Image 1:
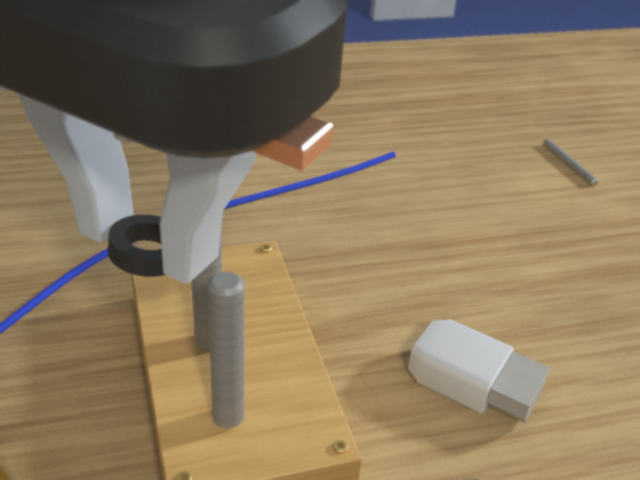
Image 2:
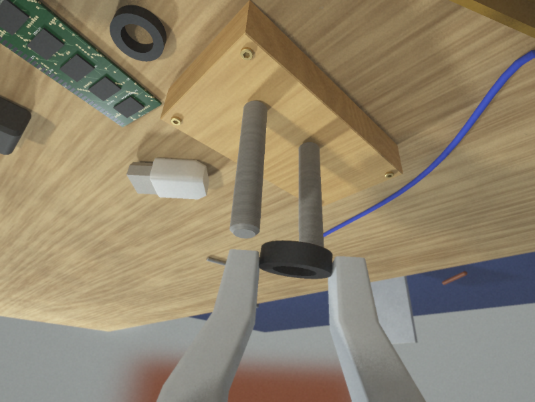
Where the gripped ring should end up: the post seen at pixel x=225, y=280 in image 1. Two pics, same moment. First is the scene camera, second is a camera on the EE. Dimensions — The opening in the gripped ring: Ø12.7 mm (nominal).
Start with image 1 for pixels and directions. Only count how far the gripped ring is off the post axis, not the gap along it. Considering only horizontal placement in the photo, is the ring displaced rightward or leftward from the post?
It's displaced leftward.
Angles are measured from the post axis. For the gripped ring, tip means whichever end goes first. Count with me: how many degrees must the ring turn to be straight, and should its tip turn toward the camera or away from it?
3 degrees, away from the camera.
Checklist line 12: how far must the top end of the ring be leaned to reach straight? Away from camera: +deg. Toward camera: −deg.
-3°
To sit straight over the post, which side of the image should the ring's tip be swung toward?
Right
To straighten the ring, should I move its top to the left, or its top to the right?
Top to the left
